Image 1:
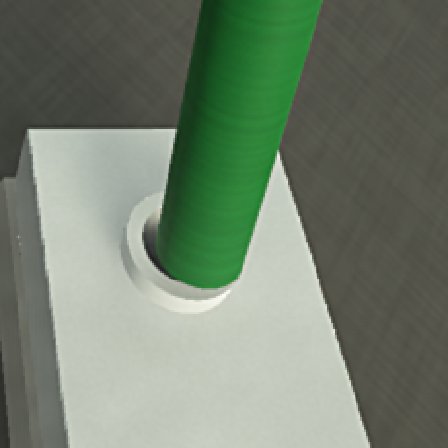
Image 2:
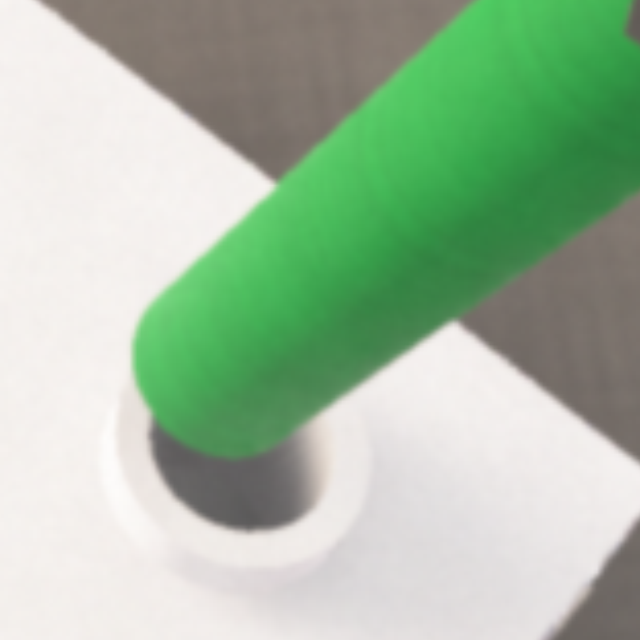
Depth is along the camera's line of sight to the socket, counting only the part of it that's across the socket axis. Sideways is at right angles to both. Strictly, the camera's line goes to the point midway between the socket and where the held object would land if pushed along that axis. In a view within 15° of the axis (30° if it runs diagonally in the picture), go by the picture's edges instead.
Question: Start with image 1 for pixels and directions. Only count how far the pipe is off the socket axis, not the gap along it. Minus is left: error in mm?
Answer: 2.5 mm

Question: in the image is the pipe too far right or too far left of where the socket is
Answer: too far right

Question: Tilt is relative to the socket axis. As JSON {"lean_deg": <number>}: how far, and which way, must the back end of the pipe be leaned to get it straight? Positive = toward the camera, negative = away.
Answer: {"lean_deg": 6}

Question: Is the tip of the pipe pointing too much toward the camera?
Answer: Yes

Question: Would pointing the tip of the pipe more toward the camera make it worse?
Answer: Yes

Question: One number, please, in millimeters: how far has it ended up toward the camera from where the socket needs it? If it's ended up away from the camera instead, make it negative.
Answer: +3.6 mm

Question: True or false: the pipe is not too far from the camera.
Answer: True

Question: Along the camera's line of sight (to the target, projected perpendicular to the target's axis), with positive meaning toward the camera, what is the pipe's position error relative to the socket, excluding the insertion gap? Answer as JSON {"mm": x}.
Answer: {"mm": 3.6}

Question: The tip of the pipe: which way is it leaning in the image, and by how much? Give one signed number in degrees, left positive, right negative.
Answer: -10°

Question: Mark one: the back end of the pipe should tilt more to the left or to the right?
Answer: right

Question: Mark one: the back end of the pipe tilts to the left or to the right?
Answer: left
